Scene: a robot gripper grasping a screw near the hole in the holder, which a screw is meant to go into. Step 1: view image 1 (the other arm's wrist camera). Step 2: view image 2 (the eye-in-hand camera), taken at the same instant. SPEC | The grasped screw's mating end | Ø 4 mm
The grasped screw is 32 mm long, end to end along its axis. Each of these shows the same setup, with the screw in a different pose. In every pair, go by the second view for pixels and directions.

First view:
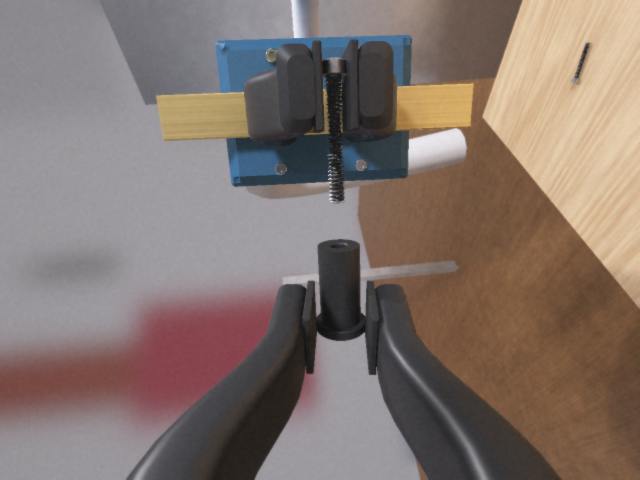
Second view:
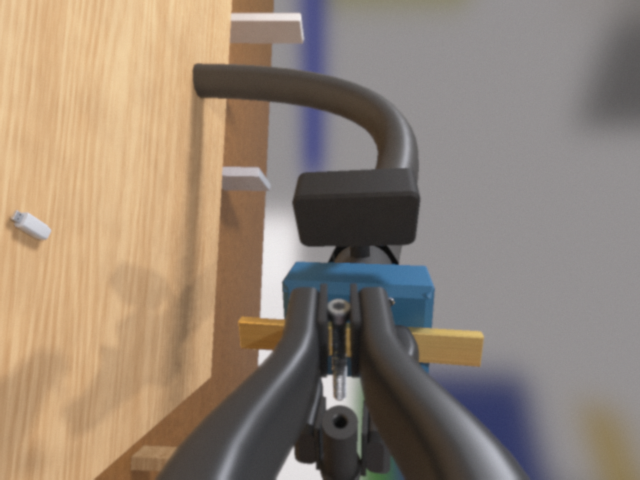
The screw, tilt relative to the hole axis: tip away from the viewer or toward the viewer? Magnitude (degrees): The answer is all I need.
0.0 deg
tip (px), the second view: (339, 395)
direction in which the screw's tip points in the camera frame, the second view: [0.03, 0.89, 0.45]

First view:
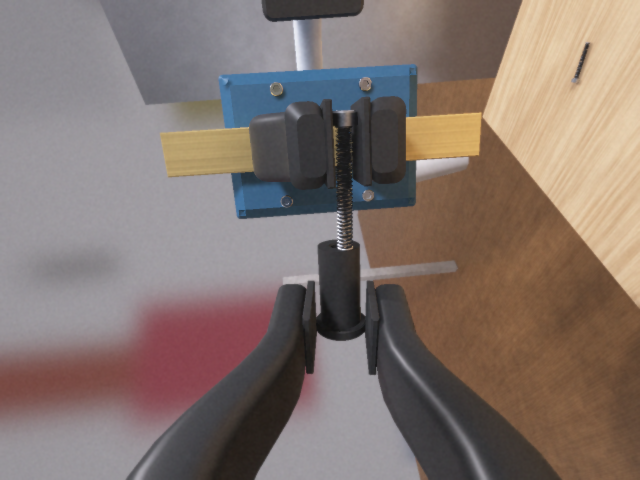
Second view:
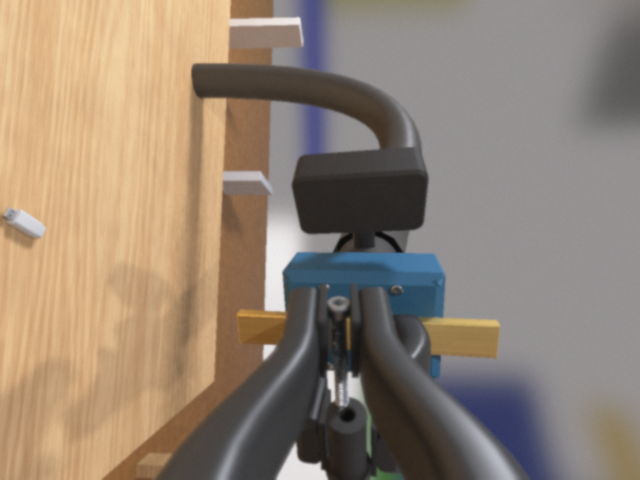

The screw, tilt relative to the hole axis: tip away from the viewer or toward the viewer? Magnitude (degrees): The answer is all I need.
5.1 deg toward
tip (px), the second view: (341, 401)
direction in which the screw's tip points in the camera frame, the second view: [0.05, 0.93, 0.35]
